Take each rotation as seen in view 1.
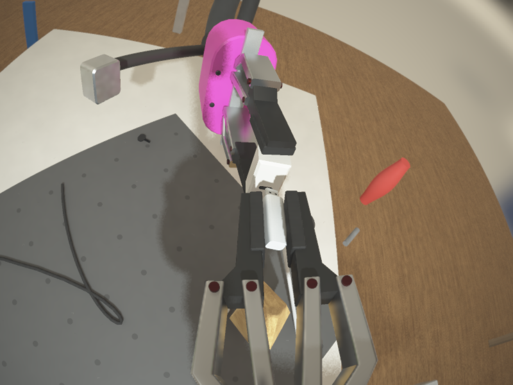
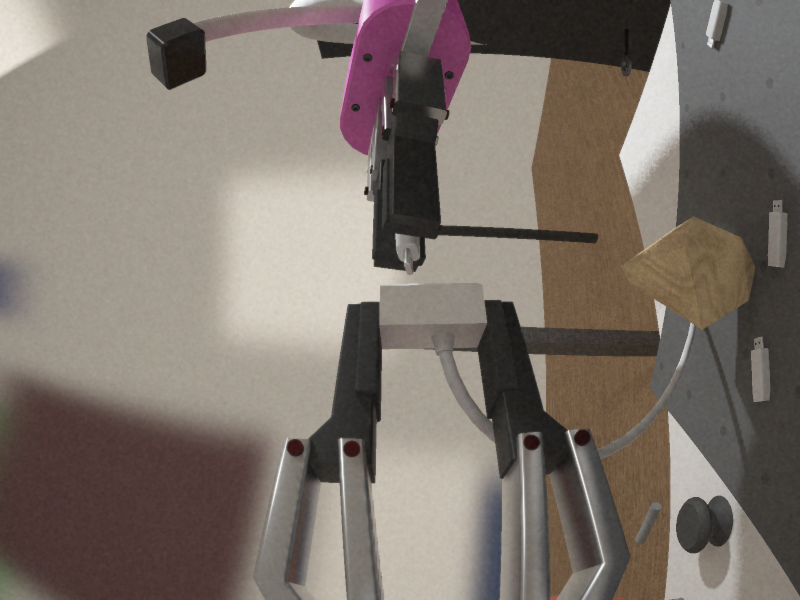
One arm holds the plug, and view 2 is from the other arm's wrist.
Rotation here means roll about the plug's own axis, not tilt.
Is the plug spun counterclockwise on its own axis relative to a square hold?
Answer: no
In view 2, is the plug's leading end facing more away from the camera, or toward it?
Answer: toward
